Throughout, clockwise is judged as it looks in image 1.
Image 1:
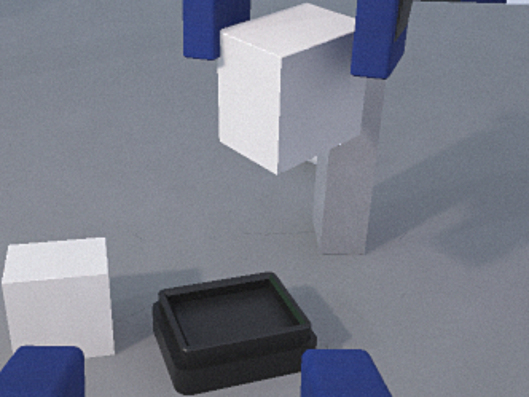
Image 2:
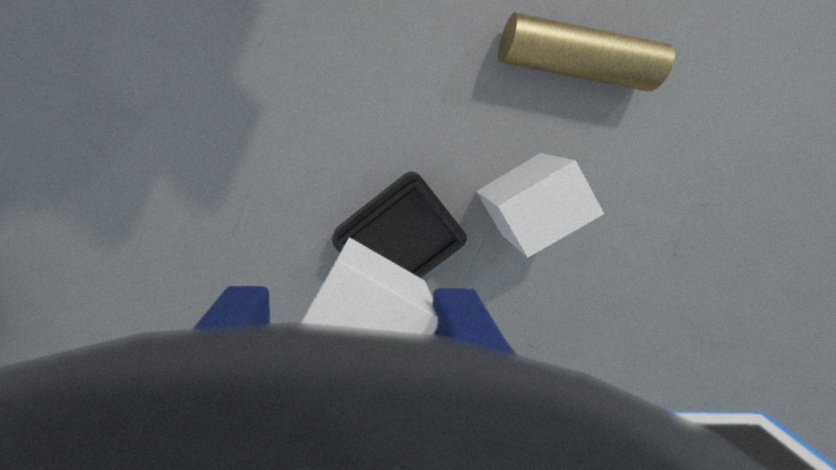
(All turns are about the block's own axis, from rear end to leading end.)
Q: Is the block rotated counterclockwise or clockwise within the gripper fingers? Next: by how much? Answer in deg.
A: Clockwise, 29.2°
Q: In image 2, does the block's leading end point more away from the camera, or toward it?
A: Away
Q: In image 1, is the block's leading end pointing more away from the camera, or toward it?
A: Away
